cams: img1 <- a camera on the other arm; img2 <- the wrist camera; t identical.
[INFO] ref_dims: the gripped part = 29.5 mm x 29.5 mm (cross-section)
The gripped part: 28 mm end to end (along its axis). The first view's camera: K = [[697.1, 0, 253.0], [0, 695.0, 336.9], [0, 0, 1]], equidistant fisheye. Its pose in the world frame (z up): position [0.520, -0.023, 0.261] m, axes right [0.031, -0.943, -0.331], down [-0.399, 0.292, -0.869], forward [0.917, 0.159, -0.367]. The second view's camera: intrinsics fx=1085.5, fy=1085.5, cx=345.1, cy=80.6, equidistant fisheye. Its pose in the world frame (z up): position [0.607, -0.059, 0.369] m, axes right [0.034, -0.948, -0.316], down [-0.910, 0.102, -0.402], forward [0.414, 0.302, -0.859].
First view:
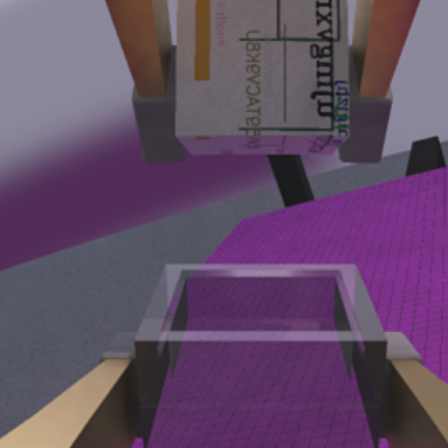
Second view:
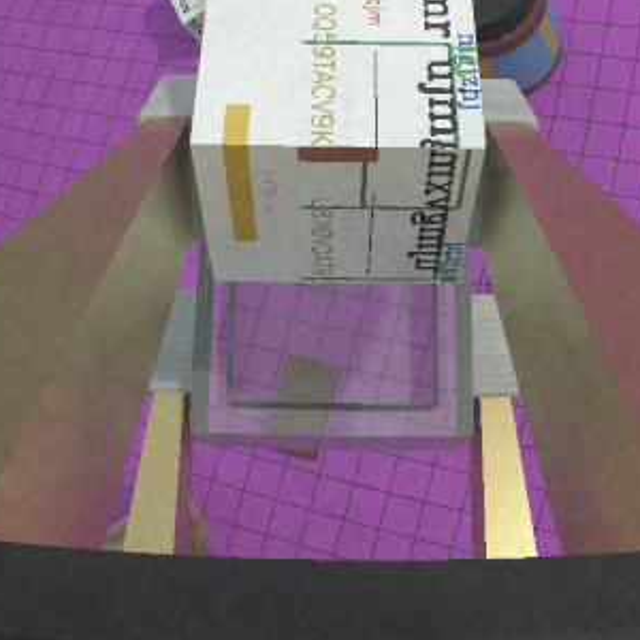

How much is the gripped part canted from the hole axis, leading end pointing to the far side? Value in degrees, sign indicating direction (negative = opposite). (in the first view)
-14.7

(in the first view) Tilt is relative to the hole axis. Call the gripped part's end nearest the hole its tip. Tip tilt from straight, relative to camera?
14.7° toward the camera.

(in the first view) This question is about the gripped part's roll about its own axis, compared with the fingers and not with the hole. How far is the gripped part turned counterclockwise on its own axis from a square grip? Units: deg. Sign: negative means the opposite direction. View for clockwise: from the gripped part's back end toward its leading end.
0.0

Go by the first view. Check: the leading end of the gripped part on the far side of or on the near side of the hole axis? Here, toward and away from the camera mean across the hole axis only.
Far side

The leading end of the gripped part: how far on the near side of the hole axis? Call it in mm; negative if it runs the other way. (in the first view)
-9.0

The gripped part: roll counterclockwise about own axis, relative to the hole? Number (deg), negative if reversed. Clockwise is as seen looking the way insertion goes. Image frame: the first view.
0.2
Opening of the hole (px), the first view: (260, 296)
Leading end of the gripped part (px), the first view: (262, 145)
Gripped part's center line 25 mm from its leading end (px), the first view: (262, 21)
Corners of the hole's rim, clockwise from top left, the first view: (186, 271), (335, 271), (353, 328), (168, 328)
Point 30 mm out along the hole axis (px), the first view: (260, 138)
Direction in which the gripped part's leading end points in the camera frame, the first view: [0.00, 0.99, 0.15]
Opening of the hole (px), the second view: (333, 298)
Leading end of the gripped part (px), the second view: (336, 182)
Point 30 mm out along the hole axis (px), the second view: (333, 244)
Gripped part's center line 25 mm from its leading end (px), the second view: (339, 55)
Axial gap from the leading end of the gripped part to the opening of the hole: 27.4 mm
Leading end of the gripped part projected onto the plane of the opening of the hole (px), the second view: (336, 241)
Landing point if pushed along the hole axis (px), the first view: (262, 281)

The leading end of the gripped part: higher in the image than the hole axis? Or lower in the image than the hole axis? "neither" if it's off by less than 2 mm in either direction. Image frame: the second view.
Higher

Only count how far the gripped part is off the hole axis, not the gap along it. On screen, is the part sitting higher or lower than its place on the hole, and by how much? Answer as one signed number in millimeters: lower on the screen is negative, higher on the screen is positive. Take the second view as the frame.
+9.0 mm
